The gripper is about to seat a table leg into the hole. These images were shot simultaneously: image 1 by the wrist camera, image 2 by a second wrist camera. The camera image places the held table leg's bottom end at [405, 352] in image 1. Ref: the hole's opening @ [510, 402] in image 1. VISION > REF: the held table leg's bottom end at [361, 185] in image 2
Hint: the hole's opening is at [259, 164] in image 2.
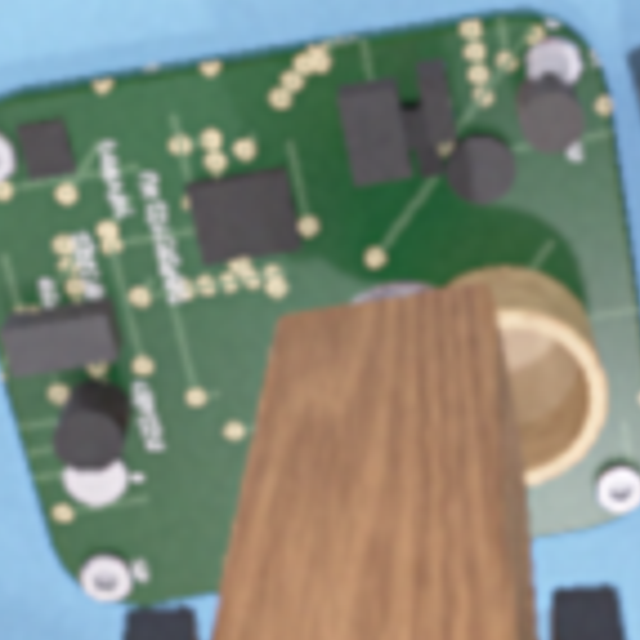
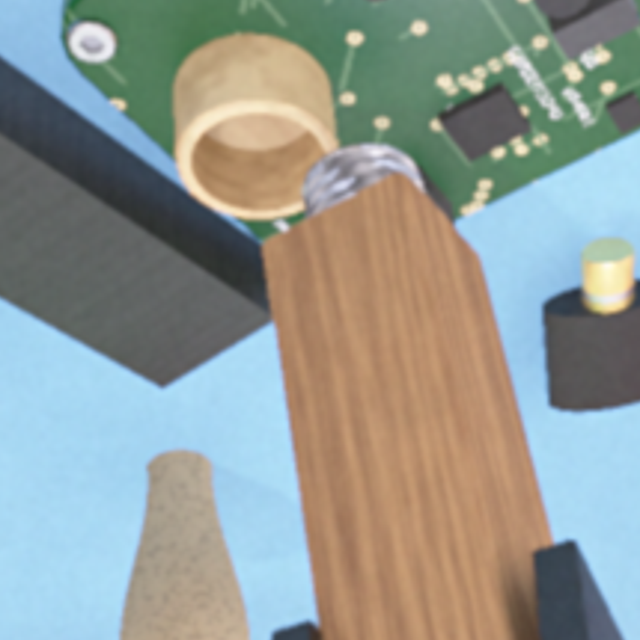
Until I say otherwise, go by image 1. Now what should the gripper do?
Move the table leg 10.2 mm right and 7.8 mm away from the camera. Then push it straight in.
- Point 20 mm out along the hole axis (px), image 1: [523, 488]
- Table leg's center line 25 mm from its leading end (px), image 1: [400, 453]
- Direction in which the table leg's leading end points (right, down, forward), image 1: [-0.08, -0.38, 0.92]
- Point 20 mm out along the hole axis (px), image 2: [269, 277]
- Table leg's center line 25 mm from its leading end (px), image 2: [391, 330]
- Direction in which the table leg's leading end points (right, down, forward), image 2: [-0.25, -0.81, 0.54]
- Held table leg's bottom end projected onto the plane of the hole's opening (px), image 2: [359, 172]
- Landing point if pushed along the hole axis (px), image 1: [405, 343]
